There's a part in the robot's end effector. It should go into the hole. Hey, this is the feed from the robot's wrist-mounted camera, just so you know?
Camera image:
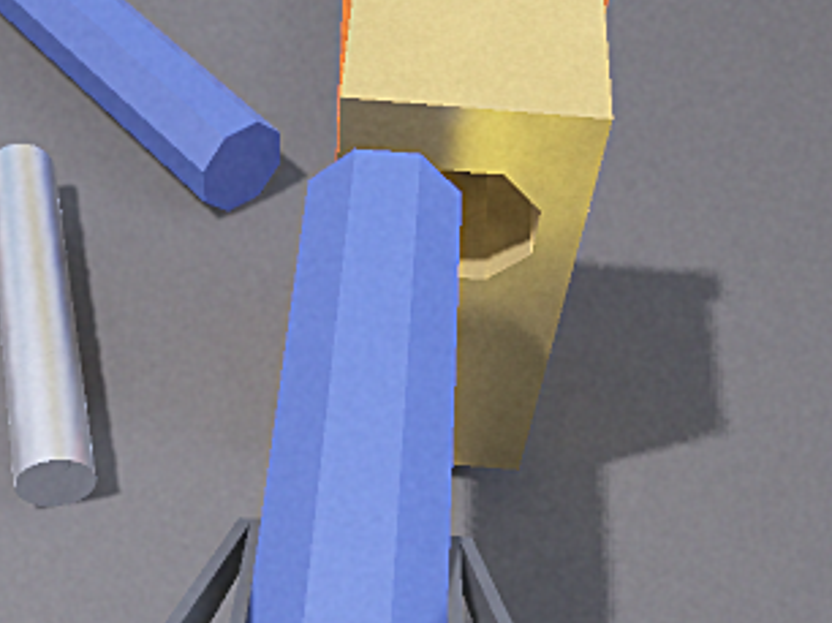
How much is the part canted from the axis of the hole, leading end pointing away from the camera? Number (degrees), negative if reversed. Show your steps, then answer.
Leading end at (382, 210)
50 mm back along its center line: (356, 510)
If it were straight, that would be at (356, 510)
The difference has a component of 0.0 px closer to the camera
At about 4.75 px/mm, that's 0.0 / 4.75 = 0.0 mm
Its back end leans asin(0.0 / 50) = 0° that way
Final answer: 0
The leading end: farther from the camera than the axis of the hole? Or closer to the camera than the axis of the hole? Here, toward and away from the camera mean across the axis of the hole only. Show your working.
Leading end at (382, 210), hole at (464, 227)
Gap along the axis ≈ 7.3 mm
Pushed straight in, it lands at (385, 174)
Its miss has a component of 49.1 px closer to the camera
Scale that way ≈ 5.17 px/mm
Offset = 49.1 / 5.17 = 9.5 mm
Final answer: closer
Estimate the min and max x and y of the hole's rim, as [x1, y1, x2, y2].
[392, 170, 539, 278]
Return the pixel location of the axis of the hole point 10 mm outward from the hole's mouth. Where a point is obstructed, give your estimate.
(463, 276)
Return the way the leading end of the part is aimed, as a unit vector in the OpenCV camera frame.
[0.08, -0.81, 0.58]
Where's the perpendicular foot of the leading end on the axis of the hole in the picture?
(463, 262)
